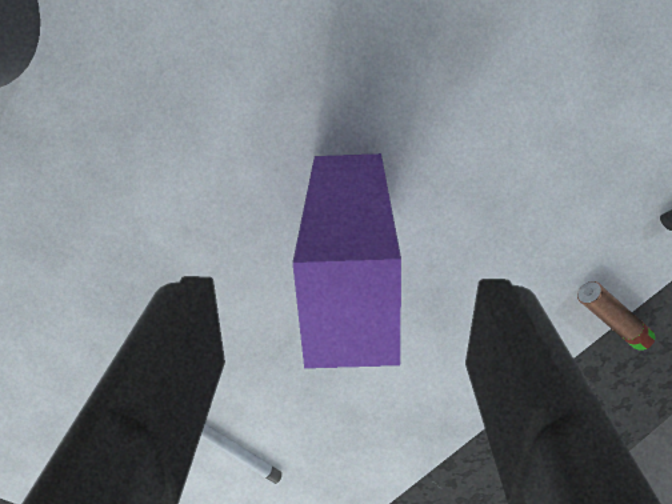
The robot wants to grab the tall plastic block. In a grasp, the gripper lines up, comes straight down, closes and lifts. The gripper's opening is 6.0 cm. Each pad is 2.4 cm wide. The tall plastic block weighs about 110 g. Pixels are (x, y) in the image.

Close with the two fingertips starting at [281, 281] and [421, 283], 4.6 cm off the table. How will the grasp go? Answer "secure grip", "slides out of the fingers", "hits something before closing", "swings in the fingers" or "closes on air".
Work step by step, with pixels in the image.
Way in: clear.
The fingers overlap it by 4.7 cm from their tips.
Width at the pads: 3.2 cm
Once gripped, the pads press on it head-on.
Weight: about 110 g
Center of mass: [349, 242], 1.8 cm horizontally from the middle of where it's gripped
The pads can hold that.
Answer: secure grip
